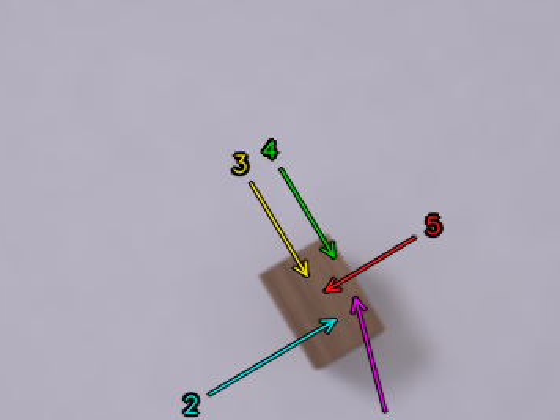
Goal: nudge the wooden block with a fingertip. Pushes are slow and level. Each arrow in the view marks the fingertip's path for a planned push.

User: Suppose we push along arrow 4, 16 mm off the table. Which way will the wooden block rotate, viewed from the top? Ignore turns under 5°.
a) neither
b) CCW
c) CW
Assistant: c
